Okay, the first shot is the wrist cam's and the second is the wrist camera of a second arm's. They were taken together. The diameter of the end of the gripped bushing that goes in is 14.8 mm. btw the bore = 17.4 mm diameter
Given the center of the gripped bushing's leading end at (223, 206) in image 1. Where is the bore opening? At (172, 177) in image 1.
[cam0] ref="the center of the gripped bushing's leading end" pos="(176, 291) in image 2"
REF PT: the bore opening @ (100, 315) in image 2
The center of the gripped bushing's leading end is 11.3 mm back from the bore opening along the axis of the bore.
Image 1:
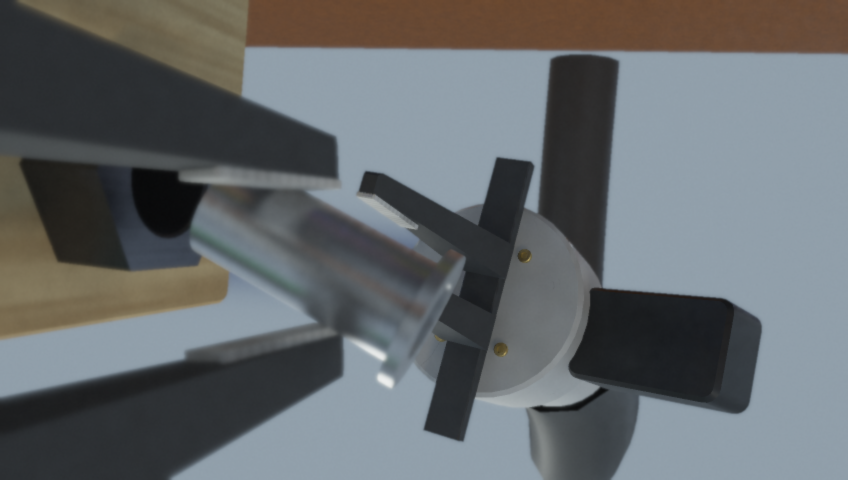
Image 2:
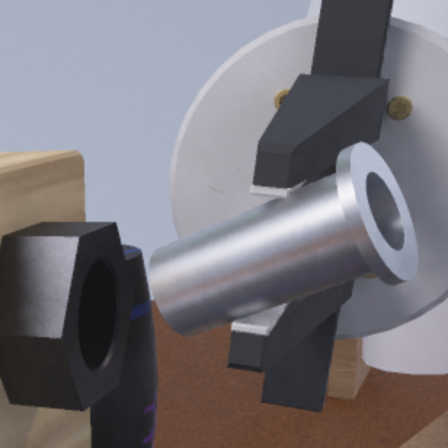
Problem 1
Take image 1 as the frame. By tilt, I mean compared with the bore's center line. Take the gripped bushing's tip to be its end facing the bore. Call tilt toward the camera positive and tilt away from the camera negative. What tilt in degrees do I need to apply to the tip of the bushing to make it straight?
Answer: -7.6°
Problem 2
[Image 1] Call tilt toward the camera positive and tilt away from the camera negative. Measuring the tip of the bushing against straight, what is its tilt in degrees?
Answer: +7.6°
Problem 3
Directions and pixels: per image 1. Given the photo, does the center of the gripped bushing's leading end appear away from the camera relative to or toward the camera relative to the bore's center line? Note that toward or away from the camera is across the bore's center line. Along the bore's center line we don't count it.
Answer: Toward
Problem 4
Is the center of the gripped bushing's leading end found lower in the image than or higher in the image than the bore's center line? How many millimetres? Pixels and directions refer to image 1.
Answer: Lower, 3.6 mm
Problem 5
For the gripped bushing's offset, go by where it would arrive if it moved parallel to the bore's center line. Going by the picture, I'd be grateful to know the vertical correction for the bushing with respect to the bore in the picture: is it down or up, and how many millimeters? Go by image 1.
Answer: Up, 3.6 mm
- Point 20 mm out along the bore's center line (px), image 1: (292, 186)
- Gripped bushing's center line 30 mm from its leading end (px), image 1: (408, 310)
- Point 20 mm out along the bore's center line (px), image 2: (225, 321)
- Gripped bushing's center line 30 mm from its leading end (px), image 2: (361, 220)
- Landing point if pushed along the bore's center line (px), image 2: (107, 289)
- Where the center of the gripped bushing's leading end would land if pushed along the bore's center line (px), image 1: (156, 200)
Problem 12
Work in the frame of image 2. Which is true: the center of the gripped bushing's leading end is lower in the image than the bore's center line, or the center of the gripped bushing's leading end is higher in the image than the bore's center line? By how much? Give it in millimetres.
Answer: Higher, 4.2 mm
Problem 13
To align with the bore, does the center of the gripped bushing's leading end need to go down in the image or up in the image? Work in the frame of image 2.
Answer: Down
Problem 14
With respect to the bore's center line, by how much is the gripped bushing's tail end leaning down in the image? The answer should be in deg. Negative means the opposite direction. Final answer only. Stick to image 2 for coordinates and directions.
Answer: -20.9
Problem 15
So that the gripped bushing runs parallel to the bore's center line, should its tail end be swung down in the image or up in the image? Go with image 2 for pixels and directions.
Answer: Down
